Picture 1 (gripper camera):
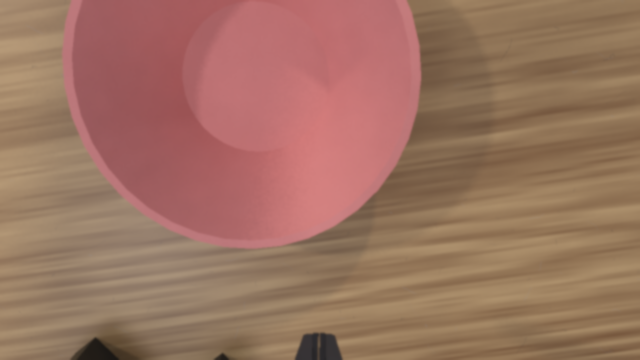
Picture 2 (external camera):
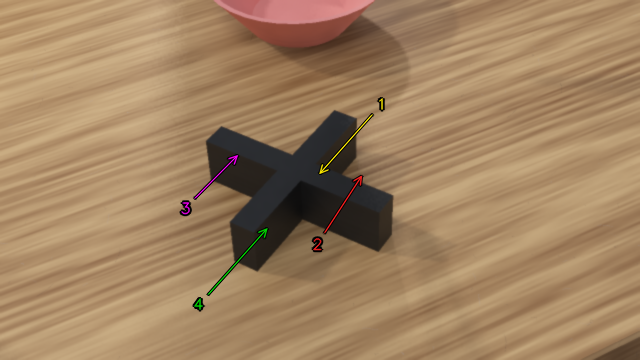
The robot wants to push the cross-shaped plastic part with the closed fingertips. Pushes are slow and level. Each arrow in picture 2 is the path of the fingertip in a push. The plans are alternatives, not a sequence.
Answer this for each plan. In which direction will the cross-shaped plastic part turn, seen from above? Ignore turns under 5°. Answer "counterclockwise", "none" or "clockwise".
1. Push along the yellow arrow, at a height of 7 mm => none
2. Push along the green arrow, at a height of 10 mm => none
